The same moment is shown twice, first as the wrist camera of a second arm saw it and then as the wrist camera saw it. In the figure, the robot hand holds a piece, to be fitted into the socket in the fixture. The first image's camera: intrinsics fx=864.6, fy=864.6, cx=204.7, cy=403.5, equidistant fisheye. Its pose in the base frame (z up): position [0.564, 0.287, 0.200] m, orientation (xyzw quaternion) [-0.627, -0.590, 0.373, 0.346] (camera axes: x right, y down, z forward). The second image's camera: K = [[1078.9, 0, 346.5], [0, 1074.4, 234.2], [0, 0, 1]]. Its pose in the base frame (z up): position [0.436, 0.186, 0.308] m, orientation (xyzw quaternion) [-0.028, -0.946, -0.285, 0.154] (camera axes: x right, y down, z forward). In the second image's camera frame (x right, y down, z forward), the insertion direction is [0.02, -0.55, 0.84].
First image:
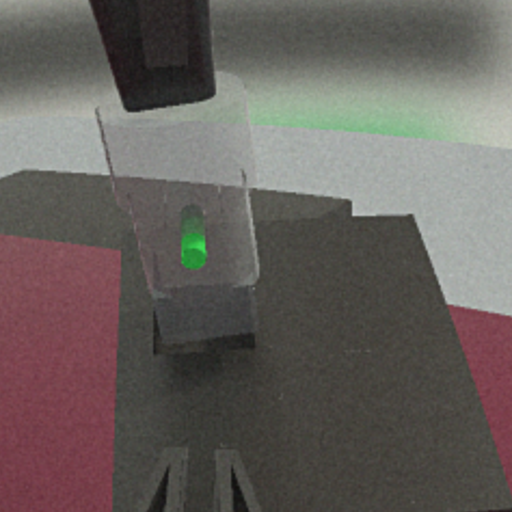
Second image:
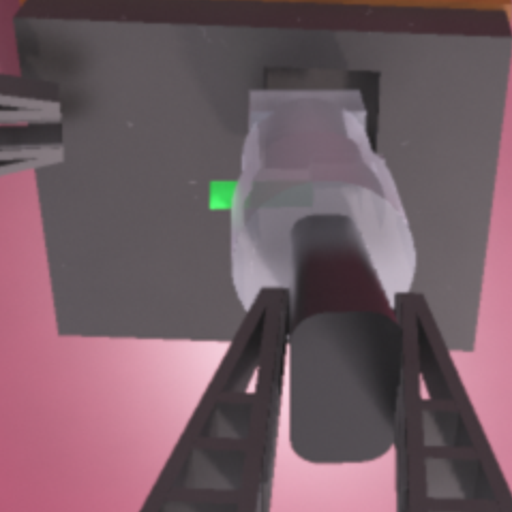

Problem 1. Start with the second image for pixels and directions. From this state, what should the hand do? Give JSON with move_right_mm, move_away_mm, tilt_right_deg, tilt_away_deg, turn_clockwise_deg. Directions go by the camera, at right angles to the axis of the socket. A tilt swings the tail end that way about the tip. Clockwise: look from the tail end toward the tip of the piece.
{"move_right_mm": 3.2, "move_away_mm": -2.1, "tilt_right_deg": -6, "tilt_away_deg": 6, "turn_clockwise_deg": 0}
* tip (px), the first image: (210, 311)
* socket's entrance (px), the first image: (202, 317)
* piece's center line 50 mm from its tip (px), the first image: (171, 107)
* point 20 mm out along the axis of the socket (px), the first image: (197, 249)
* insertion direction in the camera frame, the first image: [0.05, 0.67, 0.74]
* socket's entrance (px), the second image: (321, 121)
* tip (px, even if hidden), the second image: (303, 139)
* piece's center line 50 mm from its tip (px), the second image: (323, 259)
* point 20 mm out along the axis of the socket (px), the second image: (316, 170)
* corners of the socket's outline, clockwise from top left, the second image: (263, 66), (381, 71), (375, 172), (264, 168)
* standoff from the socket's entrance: 4.6 mm
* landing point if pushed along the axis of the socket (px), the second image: (304, 128)
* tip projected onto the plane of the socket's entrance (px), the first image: (210, 326)
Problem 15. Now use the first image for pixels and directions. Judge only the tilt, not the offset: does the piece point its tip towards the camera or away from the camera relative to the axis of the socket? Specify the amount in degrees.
towards, 7 deg
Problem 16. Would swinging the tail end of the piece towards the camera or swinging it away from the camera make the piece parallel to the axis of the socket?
towards
